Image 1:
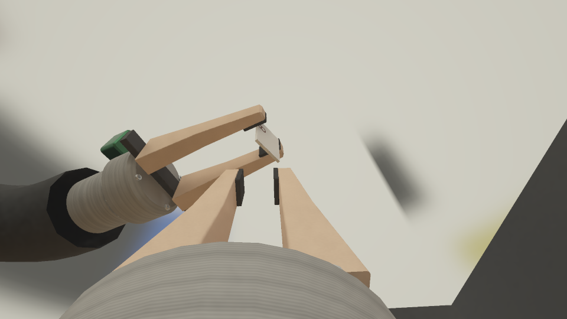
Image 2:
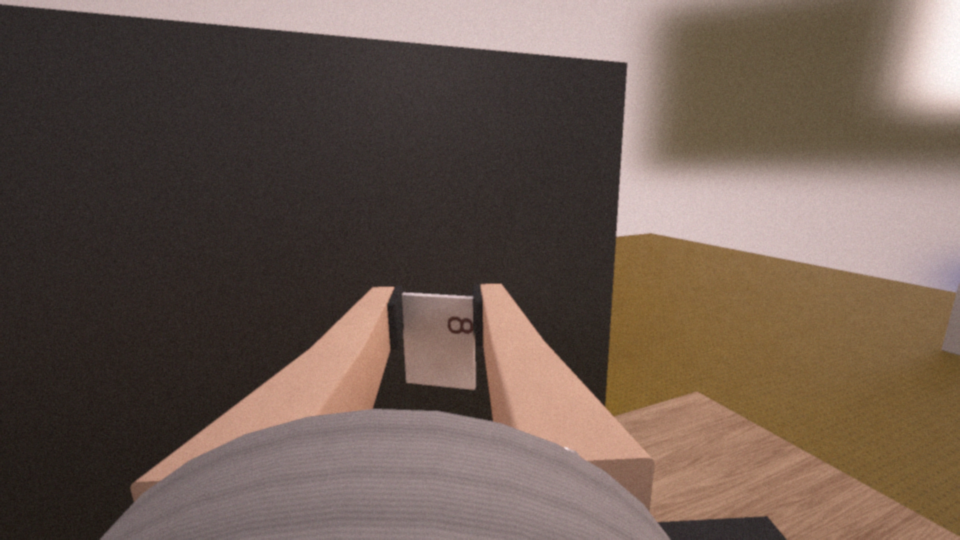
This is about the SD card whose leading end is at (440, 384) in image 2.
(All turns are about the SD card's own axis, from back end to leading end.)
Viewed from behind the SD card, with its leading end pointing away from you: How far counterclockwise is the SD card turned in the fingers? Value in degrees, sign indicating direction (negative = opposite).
-16
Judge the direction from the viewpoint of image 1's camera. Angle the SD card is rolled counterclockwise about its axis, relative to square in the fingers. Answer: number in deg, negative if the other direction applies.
16
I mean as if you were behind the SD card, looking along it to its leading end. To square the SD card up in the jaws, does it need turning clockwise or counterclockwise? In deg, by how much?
counterclockwise, 16°
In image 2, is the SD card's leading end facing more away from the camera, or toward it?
away
